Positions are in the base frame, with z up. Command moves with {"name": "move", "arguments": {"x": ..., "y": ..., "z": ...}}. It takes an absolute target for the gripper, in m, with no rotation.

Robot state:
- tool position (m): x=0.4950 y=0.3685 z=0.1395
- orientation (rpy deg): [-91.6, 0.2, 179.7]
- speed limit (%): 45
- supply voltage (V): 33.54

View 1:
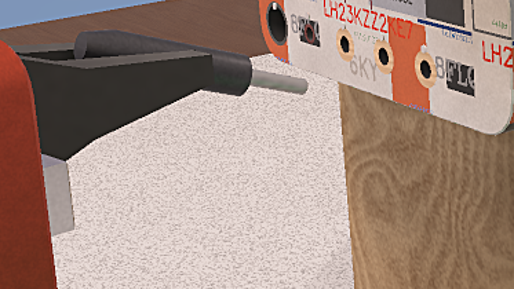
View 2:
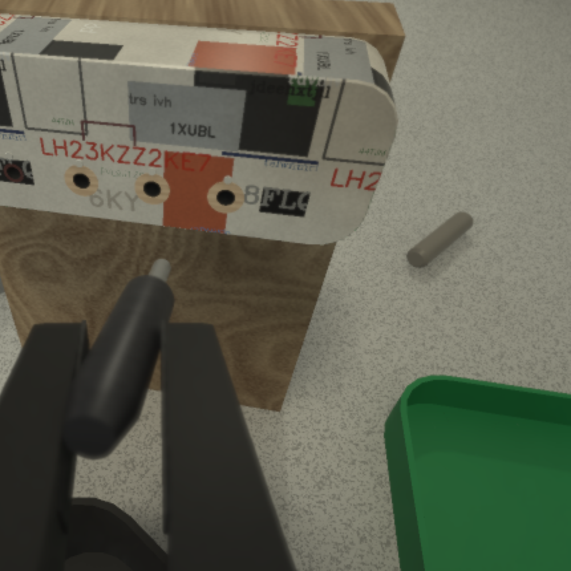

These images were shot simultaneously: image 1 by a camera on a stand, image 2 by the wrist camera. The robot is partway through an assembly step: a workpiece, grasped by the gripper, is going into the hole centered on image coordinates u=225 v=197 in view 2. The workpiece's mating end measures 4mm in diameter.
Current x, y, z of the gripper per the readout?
x=0.4950 y=0.3685 z=0.1395
